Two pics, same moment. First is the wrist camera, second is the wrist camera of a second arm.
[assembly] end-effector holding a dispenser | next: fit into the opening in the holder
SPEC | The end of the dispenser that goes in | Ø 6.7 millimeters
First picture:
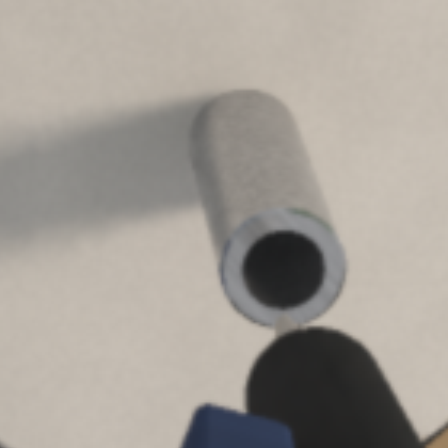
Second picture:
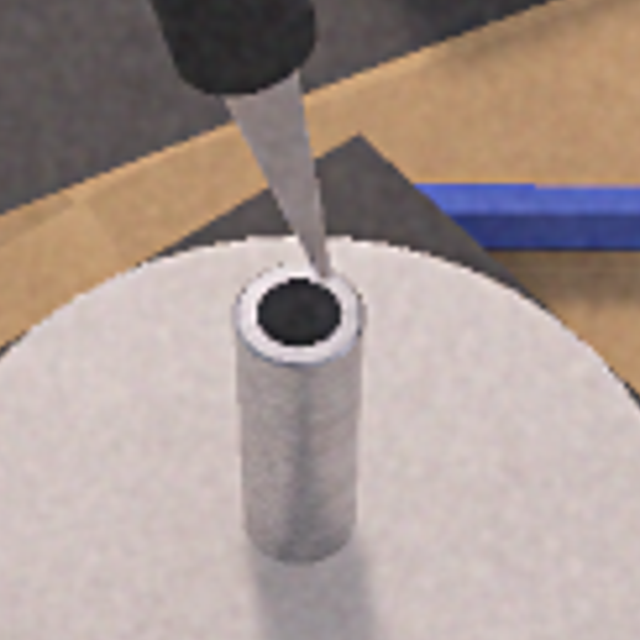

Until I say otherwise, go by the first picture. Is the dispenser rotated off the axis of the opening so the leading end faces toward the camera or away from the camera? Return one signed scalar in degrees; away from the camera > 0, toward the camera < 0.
12

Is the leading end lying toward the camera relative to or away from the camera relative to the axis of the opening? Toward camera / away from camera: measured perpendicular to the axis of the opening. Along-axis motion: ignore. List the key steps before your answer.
The first picture: leading end at (283, 322), opening at (283, 269)
The second picture: leading end at (325, 275), opening at (299, 312)
Let g be the gap along the axis, d the offset away from the first picture's camera, and s the offset to the right in the first picture
s ≈ -1.4 mm
In the first picture it looks 4.4 mm out along the axis: 0.39 g + 0.92 d + 0.01 s = 4.4
In the second picture it looks 3.2 mm out along the axis: 0.6 g + 0.18 d + 0.78 s = 3.2
Solving: g = 6.5 mm, d = 2.0 mm
=> away

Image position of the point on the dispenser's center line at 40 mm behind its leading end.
(328, 429)

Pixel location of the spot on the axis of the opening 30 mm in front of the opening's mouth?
(328, 412)

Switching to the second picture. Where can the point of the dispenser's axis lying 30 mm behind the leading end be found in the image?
(244, 38)

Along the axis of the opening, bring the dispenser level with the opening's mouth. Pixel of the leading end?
(324, 320)

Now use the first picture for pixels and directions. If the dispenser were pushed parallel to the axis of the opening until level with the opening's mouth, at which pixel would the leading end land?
(274, 293)
